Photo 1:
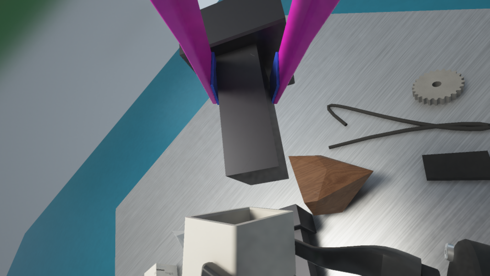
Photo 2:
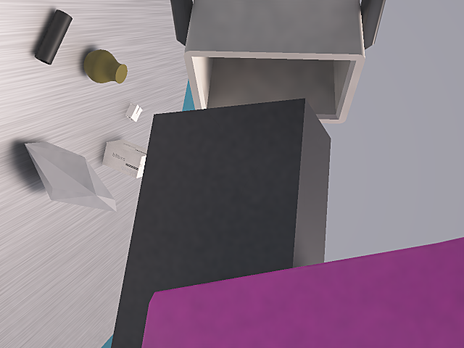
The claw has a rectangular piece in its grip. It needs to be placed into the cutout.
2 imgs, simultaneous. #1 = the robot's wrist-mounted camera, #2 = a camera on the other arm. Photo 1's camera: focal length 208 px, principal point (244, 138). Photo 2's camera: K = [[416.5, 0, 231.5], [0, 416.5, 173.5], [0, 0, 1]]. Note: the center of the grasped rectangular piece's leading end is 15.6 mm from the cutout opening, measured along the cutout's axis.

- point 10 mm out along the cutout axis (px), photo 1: (243, 190)
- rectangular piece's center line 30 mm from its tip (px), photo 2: (227, 253)
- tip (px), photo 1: (262, 177)
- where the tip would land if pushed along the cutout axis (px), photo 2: (247, 75)
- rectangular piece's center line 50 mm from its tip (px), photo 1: (248, 86)
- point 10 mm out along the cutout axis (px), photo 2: (269, 121)
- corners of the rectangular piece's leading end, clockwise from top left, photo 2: (153, 114), (305, 98), (331, 138), (199, 146)
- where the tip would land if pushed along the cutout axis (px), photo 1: (262, 213)
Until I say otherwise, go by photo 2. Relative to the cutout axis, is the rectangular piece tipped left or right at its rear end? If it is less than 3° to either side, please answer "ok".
ok
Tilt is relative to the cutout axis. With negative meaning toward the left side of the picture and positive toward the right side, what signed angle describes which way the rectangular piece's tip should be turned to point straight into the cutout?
-2°
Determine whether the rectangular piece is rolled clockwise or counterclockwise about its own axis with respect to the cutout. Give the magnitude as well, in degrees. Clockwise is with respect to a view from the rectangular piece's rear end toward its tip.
counterclockwise, 22°
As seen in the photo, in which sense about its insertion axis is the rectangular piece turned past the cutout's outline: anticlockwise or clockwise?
anticlockwise
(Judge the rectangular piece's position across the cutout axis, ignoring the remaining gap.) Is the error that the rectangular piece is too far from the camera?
No
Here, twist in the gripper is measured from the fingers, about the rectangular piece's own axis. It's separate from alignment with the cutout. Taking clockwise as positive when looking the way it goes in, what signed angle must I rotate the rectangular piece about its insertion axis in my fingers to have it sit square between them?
-17°
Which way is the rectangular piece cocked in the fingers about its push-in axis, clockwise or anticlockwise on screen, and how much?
clockwise, 17°
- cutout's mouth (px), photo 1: (243, 213)
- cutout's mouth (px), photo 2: (271, 90)
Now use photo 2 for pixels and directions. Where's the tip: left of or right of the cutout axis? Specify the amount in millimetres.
left, 6.4 mm
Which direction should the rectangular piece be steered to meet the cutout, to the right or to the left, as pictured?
It should be steered to the right.
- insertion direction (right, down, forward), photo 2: [0.08, -0.88, 0.46]
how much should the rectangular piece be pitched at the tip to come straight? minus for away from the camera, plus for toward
-12°
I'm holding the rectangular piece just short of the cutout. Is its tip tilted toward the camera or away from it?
Toward the camera.
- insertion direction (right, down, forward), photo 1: [0.00, 0.98, -0.20]
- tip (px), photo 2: (243, 126)
